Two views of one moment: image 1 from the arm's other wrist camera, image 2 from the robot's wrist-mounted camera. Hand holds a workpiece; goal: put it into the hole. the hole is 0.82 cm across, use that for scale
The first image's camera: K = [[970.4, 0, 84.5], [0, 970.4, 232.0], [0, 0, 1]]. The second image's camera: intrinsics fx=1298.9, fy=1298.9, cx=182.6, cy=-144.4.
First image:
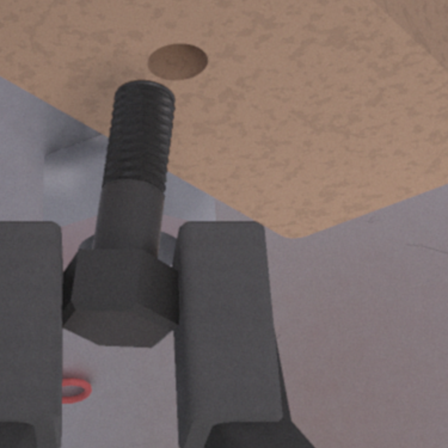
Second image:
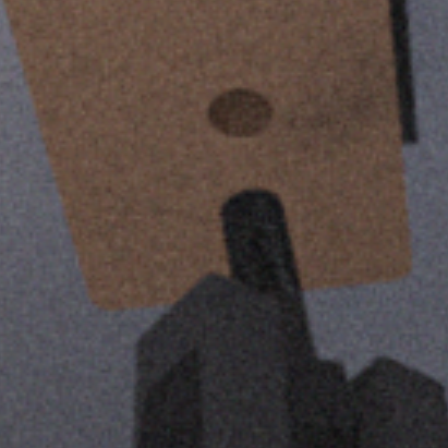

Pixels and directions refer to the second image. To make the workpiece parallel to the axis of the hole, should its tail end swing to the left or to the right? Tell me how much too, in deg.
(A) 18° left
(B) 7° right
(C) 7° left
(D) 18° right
C
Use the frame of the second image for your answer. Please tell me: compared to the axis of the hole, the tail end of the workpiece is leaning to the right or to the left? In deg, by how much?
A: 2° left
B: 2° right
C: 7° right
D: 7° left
C
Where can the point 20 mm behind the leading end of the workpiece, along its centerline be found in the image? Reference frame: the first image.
[127, 237]
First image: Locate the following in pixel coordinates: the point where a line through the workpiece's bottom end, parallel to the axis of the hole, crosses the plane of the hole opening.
[143, 39]
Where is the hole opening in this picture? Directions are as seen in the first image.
[177, 62]
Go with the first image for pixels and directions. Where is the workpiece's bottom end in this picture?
[145, 96]
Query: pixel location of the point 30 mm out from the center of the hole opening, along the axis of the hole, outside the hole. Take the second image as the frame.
[251, 311]
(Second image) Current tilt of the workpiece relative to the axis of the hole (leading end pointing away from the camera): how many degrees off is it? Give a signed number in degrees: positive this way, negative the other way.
-4
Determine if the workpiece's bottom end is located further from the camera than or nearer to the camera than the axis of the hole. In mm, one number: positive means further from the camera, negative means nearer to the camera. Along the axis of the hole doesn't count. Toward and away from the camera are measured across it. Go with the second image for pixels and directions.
7.0
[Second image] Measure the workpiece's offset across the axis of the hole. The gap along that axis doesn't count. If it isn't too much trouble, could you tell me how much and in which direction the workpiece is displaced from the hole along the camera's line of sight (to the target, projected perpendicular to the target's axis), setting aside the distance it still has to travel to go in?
7.0 mm away from the camera
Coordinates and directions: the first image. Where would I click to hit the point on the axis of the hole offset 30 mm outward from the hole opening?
[188, 262]
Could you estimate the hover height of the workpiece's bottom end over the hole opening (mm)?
9.1
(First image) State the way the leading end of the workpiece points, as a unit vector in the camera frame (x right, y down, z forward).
[0.14, -0.89, 0.44]
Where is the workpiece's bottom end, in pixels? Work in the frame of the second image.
[250, 208]
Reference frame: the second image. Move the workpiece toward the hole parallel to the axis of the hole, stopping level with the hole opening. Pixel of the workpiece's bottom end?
[247, 154]
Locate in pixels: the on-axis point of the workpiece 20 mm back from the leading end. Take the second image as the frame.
[280, 353]
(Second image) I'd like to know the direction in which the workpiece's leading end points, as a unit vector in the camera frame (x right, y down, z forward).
[-0.12, -0.58, 0.81]
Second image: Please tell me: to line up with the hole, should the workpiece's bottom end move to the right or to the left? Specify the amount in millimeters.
0.6 mm left
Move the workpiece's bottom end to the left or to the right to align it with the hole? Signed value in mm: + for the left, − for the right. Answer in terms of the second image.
0.6
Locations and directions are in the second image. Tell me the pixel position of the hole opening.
[240, 113]
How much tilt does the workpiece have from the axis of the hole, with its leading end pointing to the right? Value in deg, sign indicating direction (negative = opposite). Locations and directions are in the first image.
8
